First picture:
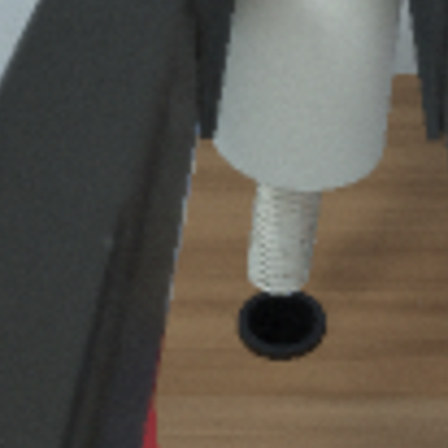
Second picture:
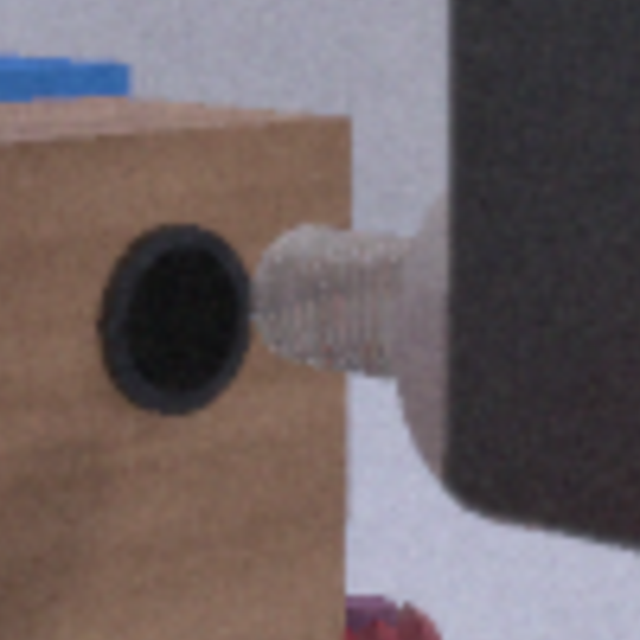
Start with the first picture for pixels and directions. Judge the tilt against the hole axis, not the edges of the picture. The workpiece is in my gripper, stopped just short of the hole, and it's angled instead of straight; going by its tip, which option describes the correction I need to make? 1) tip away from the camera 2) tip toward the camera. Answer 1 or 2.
2
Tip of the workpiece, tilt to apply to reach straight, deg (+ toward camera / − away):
2°
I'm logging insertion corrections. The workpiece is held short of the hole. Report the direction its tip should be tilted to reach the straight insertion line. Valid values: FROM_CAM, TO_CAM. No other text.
TO_CAM
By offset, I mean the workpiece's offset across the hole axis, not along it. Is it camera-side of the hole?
Yes.
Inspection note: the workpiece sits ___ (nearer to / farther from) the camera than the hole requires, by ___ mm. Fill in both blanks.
Nearer to, 2.7 mm
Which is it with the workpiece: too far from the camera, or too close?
Too close to the camera, 2.7 mm.
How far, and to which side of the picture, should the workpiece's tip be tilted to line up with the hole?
7° to the right
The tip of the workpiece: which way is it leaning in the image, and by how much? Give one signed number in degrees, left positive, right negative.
7°
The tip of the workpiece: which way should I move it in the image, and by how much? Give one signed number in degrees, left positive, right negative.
-7°
